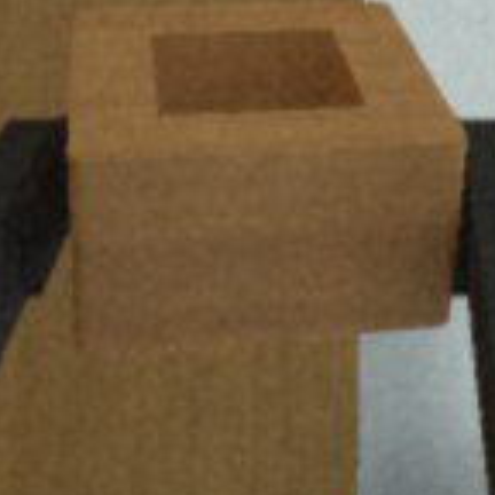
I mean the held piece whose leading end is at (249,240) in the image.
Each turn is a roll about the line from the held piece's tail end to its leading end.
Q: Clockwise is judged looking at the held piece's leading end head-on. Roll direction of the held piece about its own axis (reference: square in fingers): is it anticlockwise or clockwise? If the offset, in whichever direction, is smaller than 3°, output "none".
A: clockwise
